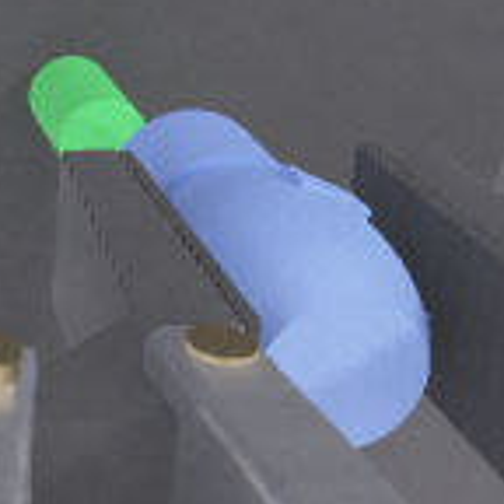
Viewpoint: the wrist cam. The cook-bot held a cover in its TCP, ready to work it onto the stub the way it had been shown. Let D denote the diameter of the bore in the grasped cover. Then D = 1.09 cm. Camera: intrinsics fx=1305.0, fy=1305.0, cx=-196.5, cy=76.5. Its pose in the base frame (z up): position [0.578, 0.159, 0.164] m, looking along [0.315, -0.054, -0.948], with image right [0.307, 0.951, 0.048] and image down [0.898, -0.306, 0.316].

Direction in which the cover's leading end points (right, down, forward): [-0.06, -0.32, 0.94]
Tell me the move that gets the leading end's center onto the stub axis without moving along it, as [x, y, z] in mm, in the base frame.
[0.6, -4.1, 0.0]
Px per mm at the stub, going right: 8.4
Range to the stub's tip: 15.7 cm
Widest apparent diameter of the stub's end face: 63 px
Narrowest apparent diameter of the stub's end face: 56 px
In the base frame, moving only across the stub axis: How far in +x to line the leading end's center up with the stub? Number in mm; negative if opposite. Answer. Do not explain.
+0.6
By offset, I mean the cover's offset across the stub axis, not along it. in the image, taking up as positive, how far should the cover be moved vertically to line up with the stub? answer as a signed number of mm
-1.9 mm
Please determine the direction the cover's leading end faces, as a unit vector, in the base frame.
[-0.01, -0.01, -1.00]
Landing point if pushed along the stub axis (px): x=139, y=130
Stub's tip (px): x=106, y=145
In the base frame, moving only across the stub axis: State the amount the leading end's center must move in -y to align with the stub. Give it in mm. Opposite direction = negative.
+4.1
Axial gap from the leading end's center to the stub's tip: 15.8 mm
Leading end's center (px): x=183, y=183
